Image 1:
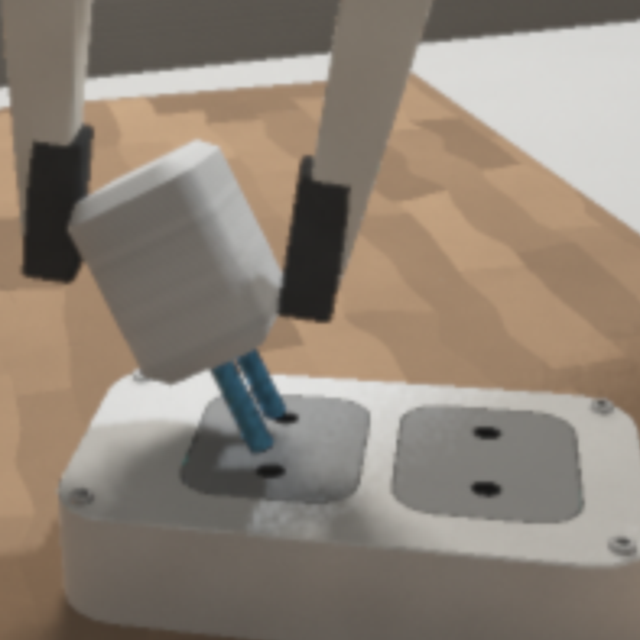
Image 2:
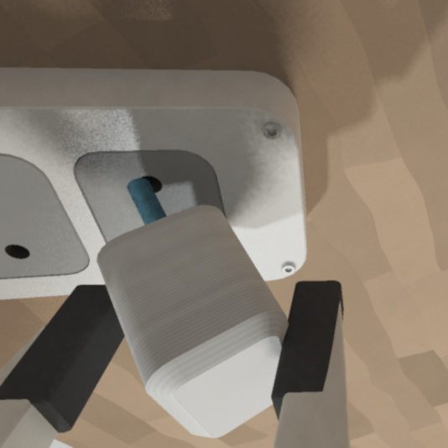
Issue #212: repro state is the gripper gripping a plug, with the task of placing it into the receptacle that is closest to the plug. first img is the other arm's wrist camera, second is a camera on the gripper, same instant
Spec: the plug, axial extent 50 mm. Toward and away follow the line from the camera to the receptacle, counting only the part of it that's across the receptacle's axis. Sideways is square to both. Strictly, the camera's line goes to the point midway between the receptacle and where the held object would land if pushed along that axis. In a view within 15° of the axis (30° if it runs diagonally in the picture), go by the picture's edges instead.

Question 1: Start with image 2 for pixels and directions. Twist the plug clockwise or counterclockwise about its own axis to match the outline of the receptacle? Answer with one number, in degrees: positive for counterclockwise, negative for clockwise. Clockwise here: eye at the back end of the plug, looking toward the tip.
-4
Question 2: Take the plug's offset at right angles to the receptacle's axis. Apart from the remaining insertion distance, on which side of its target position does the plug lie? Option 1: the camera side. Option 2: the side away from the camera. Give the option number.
1
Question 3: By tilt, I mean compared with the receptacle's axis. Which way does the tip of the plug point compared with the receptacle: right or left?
Left
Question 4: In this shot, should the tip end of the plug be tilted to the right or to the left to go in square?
It should be tilted to the right.
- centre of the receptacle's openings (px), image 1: [278, 443]
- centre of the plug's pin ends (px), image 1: [270, 431]
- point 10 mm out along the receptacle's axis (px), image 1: [278, 392]
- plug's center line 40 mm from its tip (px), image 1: [165, 223]
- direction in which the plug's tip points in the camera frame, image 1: [0.45, 0.89, 0.11]
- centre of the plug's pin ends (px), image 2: [152, 212]
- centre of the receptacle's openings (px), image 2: [161, 215]
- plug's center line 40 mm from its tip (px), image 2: [221, 348]
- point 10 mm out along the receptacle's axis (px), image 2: [151, 243]
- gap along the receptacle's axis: 5 mm
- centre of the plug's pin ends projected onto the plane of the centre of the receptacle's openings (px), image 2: [158, 199]
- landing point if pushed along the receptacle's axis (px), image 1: [270, 457]
